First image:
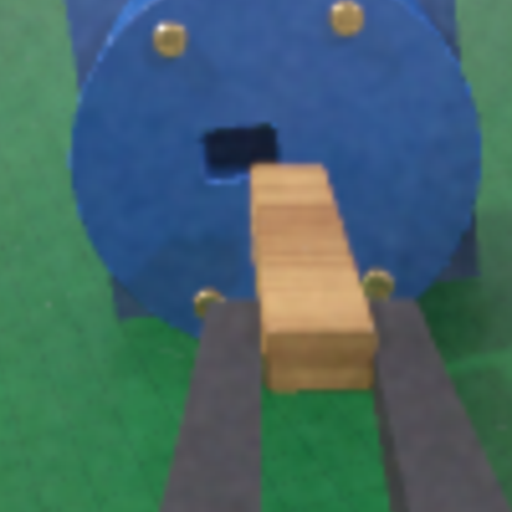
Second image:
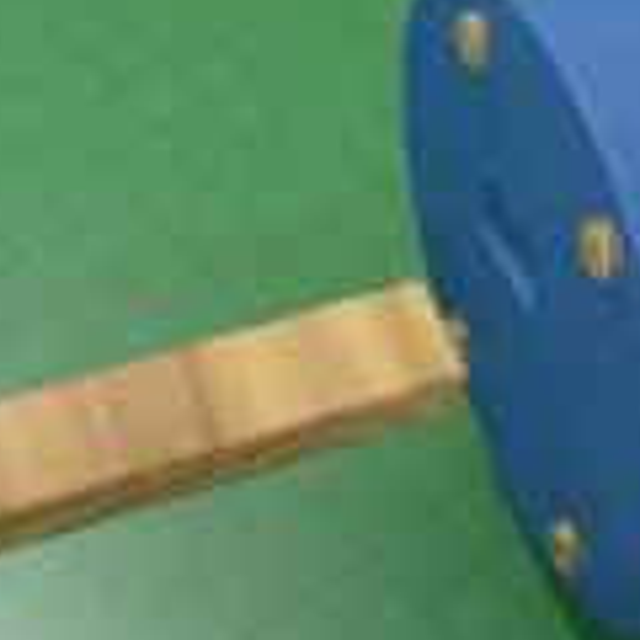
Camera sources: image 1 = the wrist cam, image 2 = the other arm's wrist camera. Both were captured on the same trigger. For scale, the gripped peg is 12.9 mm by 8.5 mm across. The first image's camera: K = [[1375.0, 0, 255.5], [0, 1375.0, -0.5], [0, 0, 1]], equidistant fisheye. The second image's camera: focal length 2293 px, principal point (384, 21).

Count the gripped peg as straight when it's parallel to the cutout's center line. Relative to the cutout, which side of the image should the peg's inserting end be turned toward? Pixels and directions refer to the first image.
Right
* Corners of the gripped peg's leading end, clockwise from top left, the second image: (423, 281), (468, 371), (458, 409), (414, 320)
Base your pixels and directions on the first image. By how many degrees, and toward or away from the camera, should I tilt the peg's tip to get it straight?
3.5 degrees, toward the camera.
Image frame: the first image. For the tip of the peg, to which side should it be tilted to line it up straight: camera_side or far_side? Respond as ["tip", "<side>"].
["tip", "camera_side"]
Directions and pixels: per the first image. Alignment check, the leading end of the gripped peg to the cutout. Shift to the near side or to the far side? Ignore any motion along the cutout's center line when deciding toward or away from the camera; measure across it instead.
Near side
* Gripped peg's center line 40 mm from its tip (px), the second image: (81, 452)
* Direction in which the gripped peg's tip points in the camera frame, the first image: [-0.03, -0.12, 0.99]
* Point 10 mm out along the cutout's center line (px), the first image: (239, 170)
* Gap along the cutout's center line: 10.8 mm
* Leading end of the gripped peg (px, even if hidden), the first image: (287, 189)
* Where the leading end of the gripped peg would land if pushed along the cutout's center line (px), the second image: (533, 317)
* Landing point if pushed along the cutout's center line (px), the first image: (286, 171)
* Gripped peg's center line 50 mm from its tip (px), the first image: (305, 281)
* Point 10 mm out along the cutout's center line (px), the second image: (421, 265)
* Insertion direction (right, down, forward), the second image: [0.93, -0.24, 0.27]
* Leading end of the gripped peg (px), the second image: (440, 345)
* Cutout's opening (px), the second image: (506, 240)
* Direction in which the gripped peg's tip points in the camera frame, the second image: [0.92, -0.22, 0.34]
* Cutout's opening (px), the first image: (240, 153)
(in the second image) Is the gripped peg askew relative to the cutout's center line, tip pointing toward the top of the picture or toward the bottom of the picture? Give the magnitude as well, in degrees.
Down, 0.4 degrees
